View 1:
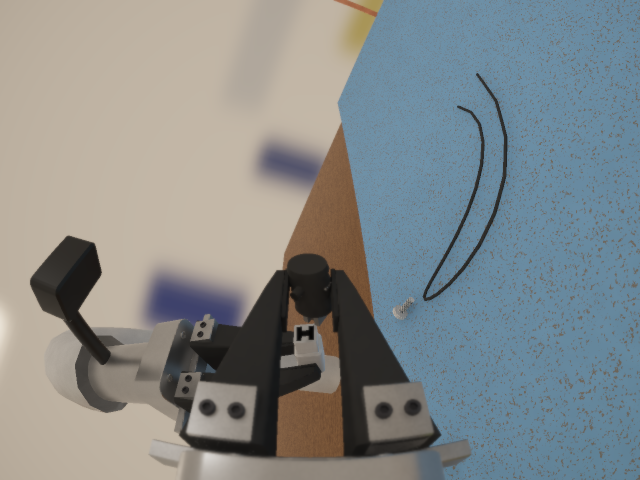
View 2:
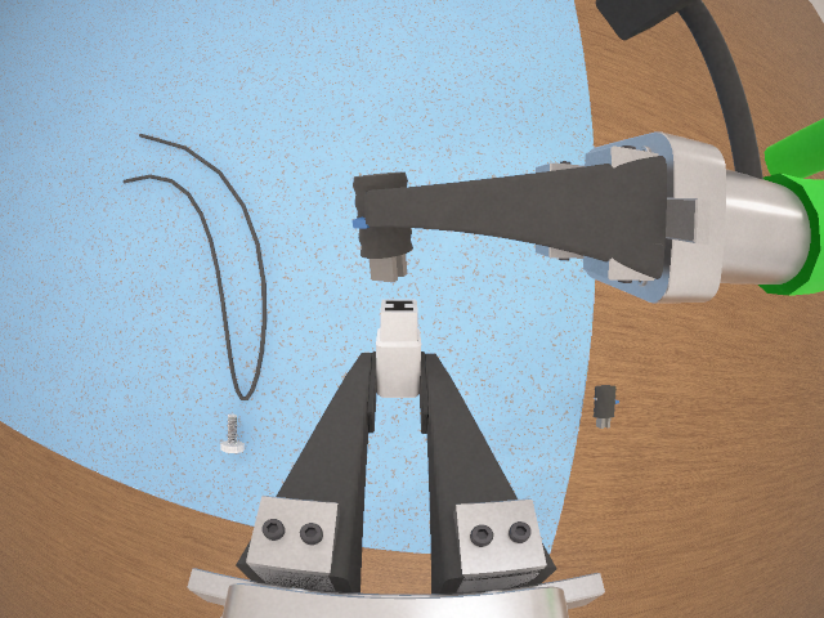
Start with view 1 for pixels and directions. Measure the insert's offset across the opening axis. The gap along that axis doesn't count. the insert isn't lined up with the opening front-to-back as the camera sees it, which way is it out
back, away from the camera
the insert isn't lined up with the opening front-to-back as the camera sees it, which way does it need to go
forward, toward the camera
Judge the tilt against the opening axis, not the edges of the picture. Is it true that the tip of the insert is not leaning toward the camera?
No
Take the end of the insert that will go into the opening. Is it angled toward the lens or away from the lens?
Toward the lens
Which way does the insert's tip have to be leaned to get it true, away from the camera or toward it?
Away
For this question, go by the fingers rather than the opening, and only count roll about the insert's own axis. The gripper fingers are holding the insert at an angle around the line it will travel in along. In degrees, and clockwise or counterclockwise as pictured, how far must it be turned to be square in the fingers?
31 degrees, counterclockwise
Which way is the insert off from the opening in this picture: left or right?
right
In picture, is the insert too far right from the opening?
Yes
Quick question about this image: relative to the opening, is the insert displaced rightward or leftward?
It's displaced rightward.
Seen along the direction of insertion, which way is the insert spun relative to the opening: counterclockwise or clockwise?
It's spun clockwise.
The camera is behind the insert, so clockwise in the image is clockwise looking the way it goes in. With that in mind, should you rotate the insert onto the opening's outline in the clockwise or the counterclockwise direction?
Rotate it in the counterclockwise direction.
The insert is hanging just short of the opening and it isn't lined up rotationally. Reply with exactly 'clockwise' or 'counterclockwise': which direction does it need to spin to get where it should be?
counterclockwise
